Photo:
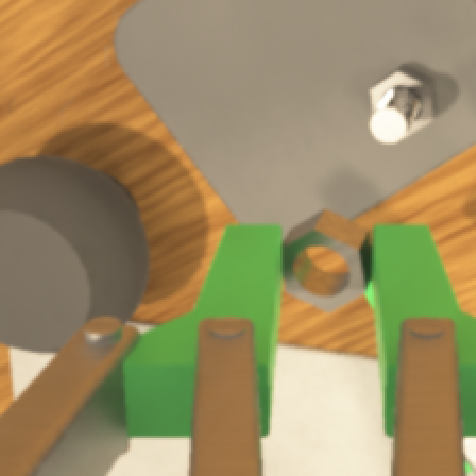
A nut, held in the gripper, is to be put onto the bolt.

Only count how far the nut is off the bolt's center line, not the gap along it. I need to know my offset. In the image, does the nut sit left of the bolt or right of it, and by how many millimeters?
Right of it, 3.1 mm

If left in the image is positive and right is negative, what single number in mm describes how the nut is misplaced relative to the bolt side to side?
-3.1 mm

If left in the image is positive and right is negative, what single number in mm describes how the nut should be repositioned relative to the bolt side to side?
+3.1 mm

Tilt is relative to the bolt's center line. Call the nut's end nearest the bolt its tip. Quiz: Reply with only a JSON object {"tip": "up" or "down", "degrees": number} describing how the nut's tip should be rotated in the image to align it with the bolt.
{"tip": "down", "degrees": 6}

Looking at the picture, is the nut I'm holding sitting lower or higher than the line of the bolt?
lower
